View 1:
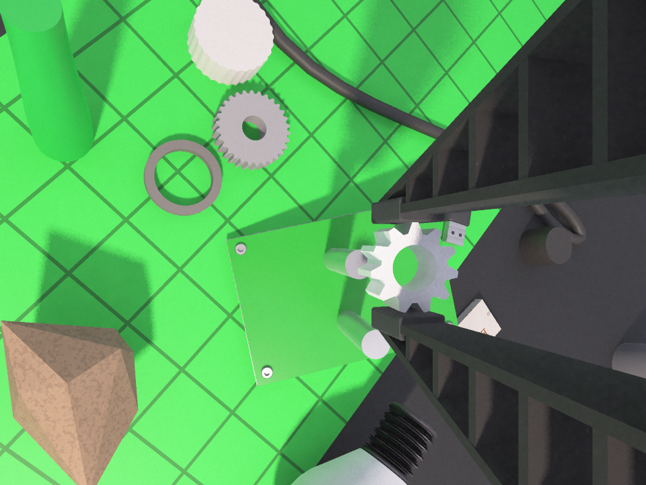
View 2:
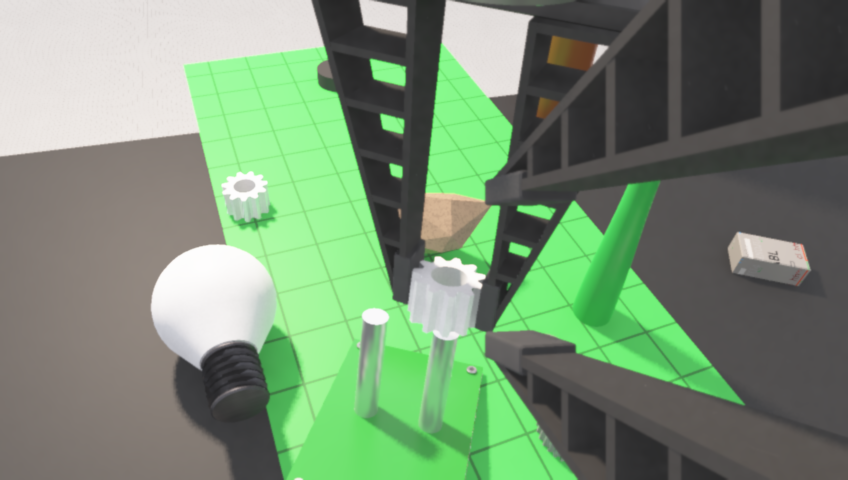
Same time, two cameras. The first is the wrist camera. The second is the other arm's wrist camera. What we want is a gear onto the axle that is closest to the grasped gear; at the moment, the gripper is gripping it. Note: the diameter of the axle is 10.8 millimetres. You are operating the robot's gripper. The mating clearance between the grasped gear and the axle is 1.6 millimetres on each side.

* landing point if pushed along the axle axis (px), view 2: (438, 344)
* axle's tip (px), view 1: (359, 264)
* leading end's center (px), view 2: (443, 315)
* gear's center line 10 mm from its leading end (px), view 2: (446, 293)
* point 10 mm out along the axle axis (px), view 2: (449, 311)
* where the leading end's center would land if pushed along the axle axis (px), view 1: (385, 263)
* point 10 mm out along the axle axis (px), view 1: (366, 265)
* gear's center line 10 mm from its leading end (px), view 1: (406, 266)
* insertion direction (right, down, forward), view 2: [-0.12, 0.87, 0.48]
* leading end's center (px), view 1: (397, 265)
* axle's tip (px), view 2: (446, 331)
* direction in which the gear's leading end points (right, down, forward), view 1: [-0.15, 0.00, 0.99]

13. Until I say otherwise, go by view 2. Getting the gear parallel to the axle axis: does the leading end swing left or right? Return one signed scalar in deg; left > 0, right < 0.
0.0
